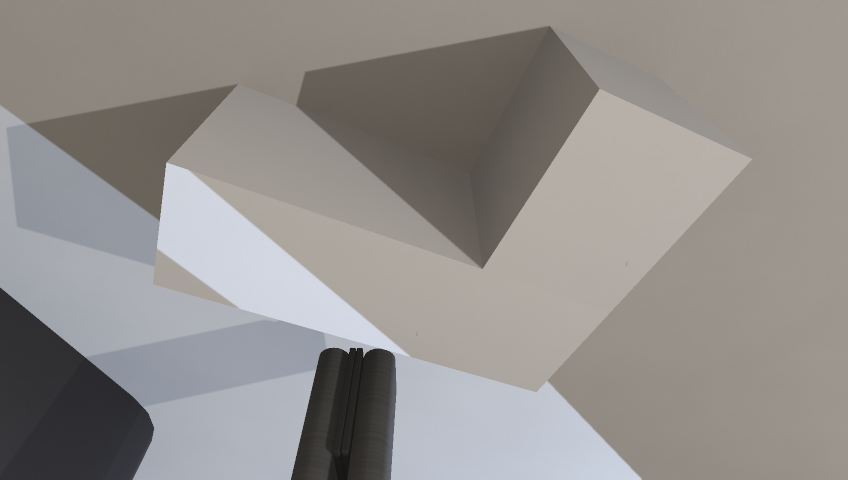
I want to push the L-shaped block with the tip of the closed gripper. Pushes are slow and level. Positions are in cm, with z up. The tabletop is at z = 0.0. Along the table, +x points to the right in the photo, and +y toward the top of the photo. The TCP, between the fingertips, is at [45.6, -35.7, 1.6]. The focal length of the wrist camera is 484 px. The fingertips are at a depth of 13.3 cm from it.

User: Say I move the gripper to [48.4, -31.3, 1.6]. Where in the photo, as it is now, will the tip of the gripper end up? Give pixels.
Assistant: [468, 246]

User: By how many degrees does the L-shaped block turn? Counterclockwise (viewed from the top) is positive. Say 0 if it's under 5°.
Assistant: 24
